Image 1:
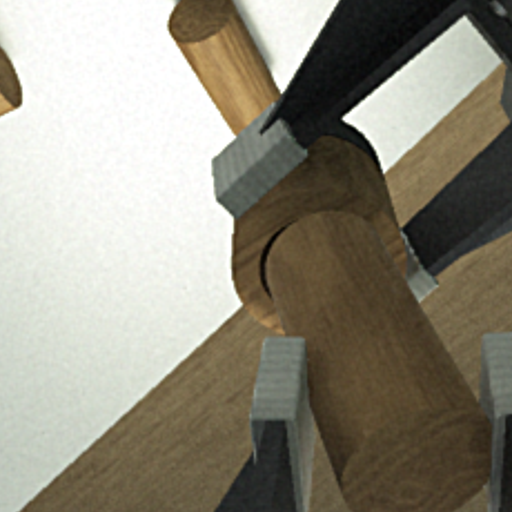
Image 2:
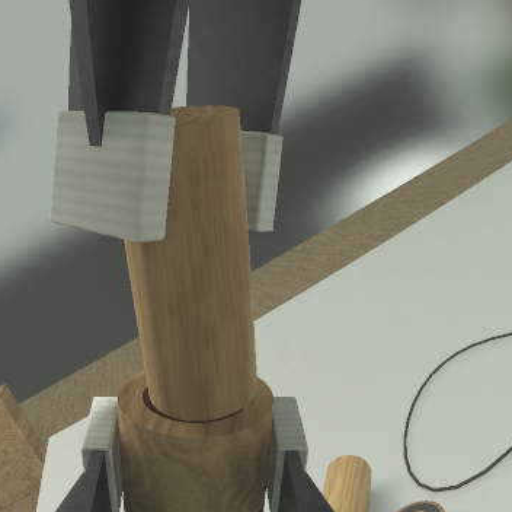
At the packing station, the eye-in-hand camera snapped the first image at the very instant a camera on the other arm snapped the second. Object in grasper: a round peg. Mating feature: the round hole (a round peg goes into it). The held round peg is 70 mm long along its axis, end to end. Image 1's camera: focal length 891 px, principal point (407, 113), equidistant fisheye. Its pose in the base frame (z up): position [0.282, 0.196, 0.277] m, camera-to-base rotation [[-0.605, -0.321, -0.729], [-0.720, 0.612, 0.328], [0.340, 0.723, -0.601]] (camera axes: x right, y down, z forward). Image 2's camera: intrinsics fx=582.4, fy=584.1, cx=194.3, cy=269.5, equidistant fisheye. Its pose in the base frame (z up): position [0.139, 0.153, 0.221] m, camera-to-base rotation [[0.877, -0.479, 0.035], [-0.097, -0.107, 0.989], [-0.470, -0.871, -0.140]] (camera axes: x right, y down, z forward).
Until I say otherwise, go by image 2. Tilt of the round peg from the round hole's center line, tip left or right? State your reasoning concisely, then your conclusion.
Tip at (202, 387)
50 mm back along its center line: (182, 204)
If it were straight, that would be at (206, 198)
The difference has a component of 23.3 px left
At about 4.3 px/mm, that's 23.3 / 4.3 = 5.4 mm
Its tail end leans asin(5.4 / 50) = 6° that way, so its tip points right
=> right
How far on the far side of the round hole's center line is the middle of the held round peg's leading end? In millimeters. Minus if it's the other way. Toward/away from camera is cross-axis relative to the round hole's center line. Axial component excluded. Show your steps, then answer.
Image 2: tip at (202, 387), round hole at (195, 395)
Image 1: tip at (325, 264), round hole at (319, 268)
Let g be the gap along the axis, d the offset away from image 2's camera, and s the offset to the right in image 2
s ≈ 1.9 mm
In image 2 it looks 2.2 mm out along the axis: 0.88 g + 0.48 d = 2.2
In image 1 it looks 1.7 mm across the axis (right is positive): -0.82 d - 0.57 s = 1.7
Solving: g = 4.4 mm, d = -3.4 mm
=> -3.4
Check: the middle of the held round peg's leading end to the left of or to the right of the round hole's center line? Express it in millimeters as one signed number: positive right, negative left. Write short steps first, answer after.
Tip at (202, 387), round hole at (195, 395)
Gap along the axis ≈ 4.4 mm
Pushed straight in, it lands at (202, 401)
Its miss has a component of 7.2 px right
Scale that way ≈ 3.7 px/mm
Offset = 7.2 / 3.7 = 1.9 mm
=> 1.9
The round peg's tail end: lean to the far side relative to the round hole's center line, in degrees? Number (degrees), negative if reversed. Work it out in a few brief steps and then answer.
If it were straight, the round peg would be seen about 62° from end-on
It's seen about 55° from end-on
Its tail end leans 62 - 55 = 7° to the near side, so its tip points to the far side
=> -7
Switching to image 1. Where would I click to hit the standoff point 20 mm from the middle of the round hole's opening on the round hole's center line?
(325, 315)
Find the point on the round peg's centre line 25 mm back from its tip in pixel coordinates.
(353, 324)
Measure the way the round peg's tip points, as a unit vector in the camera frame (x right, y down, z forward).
[-0.31, -0.36, 0.88]
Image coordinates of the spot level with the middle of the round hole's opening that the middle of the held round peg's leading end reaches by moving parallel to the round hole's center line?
(324, 255)
